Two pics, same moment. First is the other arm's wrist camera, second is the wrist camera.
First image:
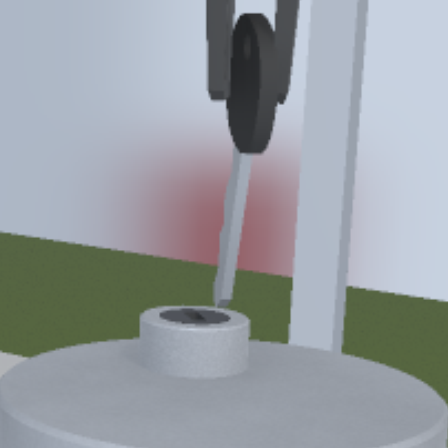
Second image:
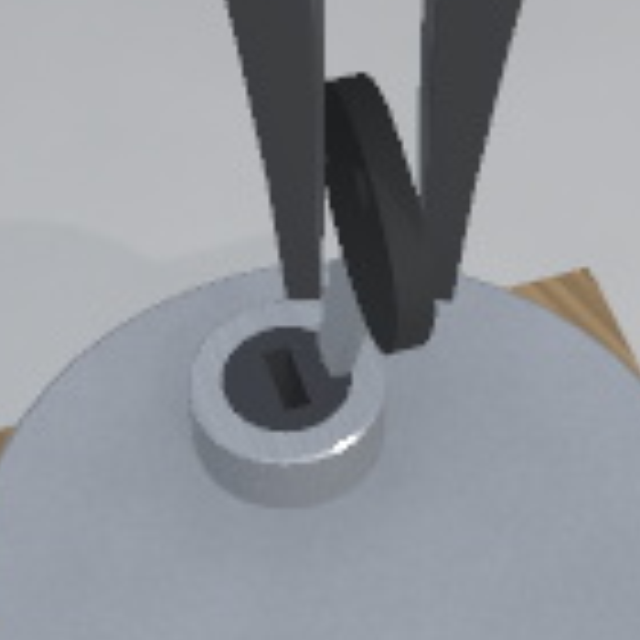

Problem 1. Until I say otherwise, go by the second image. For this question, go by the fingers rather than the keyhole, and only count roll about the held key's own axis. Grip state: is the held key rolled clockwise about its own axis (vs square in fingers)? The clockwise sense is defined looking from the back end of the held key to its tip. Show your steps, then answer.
Across its tip, its midline runs from [320, 353] to [339, 348]
Square in the fingers, that would run from [320, 350] to [340, 351]
So it's rolled about 16° counterclockwise
Final answer: no
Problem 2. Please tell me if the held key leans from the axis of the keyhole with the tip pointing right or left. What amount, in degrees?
4 degrees left
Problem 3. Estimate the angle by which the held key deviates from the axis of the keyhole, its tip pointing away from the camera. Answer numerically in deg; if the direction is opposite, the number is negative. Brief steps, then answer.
If it were straight, the held key would be seen about 36° from end-on
It's seen about 15° from end-on
Its back end leans 36 - 15 = 21° closer to the camera, so its tip points farther from the camera
Final answer: 21
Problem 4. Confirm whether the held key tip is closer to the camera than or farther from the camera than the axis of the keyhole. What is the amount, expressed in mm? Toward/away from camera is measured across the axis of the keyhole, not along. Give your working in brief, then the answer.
The second image: tip at [330, 351], keyhole at [286, 378]
The first image: tip at [220, 303], keyhole at [194, 316]
Let g be the gap along the axis, d the offset away from the second image's camera, and s the offset to the right in the second image
s ≈ 4.3 mm
In the second image it looks 2.4 mm out along the axis: 0.57 g + 0.82 d - 0.02 s = 2.4
In the first image it looks 2.4 mm out along the axis: 0.98 g + 0.21 d = 2.4
Solving: g = 2.1 mm, d = 1.6 mm
Final answer: 1.6 mm farther
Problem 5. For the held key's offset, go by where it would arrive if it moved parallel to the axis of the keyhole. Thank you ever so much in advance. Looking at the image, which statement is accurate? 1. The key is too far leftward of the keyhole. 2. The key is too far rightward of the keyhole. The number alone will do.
2
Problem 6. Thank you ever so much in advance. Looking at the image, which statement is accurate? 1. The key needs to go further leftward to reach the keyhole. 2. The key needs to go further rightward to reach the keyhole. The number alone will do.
1
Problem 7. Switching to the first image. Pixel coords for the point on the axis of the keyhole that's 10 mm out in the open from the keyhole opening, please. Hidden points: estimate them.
[197, 259]
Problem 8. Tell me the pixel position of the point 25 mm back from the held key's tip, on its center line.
[238, 176]
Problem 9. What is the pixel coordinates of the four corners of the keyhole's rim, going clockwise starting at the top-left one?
[182, 312], [196, 312], [207, 321], [193, 321]
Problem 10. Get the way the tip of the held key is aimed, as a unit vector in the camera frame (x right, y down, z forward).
[-0.10, 0.80, 0.60]
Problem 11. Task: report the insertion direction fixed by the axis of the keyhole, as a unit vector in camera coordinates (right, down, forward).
[-0.04, 0.96, 0.26]
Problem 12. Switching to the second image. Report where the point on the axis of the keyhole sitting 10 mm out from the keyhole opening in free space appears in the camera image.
[283, 316]
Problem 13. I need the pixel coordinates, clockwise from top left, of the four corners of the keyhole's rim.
[262, 353], [287, 346], [311, 404], [285, 411]
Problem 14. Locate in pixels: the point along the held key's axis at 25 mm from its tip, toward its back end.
[353, 276]
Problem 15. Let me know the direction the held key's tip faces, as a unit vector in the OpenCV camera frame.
[-0.10, 0.11, 0.99]
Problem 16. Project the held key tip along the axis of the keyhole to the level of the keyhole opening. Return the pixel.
[330, 364]
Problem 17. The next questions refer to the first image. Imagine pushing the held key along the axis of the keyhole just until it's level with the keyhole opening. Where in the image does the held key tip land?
[219, 316]
